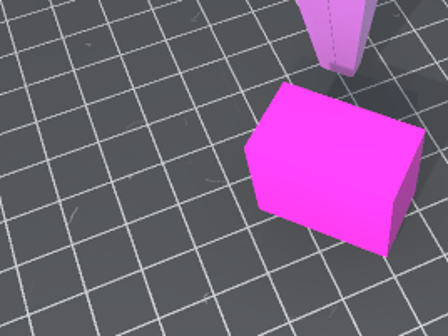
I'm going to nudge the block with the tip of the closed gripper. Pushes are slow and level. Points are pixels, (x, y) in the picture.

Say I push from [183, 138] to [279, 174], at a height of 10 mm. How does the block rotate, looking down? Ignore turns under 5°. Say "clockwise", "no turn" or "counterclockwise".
no turn
